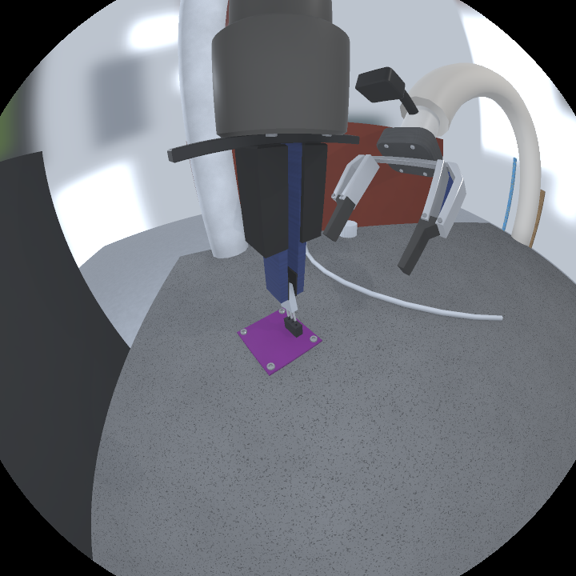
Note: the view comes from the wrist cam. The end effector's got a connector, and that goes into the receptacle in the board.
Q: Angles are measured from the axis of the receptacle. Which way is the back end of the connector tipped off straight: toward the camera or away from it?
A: The back end is tipped away from the camera.

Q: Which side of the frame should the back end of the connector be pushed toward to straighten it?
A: Right
